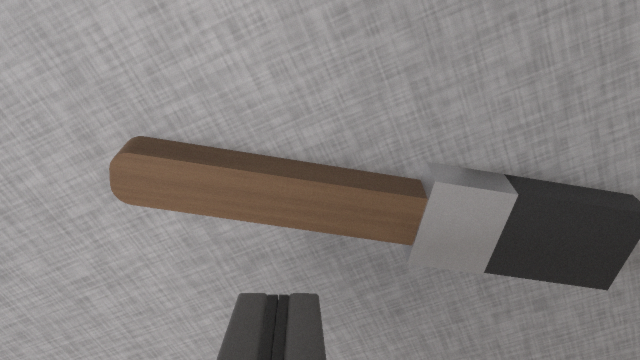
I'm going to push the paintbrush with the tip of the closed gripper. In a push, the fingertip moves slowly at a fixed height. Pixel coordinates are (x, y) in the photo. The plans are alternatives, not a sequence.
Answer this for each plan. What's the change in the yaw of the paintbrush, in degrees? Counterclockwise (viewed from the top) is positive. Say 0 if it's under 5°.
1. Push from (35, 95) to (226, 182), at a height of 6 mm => 9
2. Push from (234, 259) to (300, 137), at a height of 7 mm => -24
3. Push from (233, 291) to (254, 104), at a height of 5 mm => -27
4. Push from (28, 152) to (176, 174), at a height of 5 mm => 0
